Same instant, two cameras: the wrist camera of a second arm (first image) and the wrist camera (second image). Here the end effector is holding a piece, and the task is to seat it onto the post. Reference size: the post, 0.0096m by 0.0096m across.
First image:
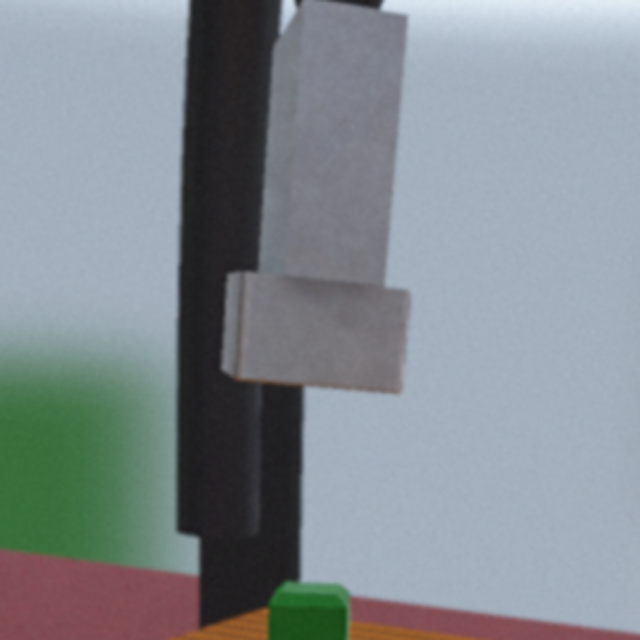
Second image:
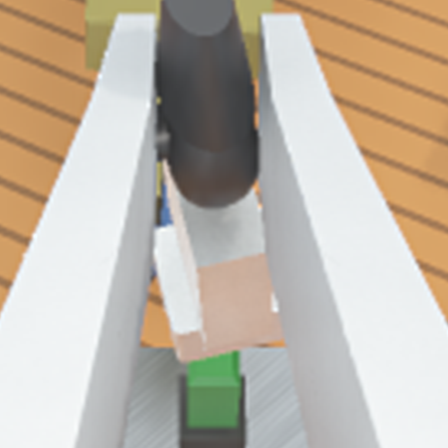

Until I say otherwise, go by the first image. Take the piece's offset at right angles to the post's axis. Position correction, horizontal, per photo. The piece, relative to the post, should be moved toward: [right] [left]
Right
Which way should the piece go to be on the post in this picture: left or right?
right
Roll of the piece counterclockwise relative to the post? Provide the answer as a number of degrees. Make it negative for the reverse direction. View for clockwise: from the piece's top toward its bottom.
12.9
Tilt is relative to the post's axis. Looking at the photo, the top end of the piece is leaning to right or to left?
right
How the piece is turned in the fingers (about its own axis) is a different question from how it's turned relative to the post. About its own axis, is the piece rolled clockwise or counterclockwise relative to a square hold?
Counterclockwise
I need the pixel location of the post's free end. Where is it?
(311, 587)
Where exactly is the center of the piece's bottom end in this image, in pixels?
(308, 382)
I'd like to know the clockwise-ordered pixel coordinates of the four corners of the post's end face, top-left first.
(286, 581), (339, 583), (336, 594), (281, 592)
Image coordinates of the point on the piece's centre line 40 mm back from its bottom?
(335, 32)
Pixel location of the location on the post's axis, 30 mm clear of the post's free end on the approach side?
(316, 345)
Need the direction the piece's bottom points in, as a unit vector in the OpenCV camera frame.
[-0.10, 0.98, 0.20]
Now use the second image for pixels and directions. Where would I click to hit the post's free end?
(214, 359)
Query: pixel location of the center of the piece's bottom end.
(221, 299)
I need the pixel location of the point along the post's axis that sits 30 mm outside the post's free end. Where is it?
(217, 291)
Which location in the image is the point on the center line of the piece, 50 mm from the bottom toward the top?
(209, 145)
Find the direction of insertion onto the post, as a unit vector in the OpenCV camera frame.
[0.00, 0.57, 0.82]
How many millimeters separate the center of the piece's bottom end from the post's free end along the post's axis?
25.6 mm
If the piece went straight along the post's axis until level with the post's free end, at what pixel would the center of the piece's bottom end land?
(218, 356)
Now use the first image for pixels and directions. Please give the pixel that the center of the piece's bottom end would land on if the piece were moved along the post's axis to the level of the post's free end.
(304, 588)
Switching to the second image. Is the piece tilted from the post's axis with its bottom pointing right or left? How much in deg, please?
Right, 3.4 deg
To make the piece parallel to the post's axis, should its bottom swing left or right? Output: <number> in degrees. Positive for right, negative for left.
-3.4
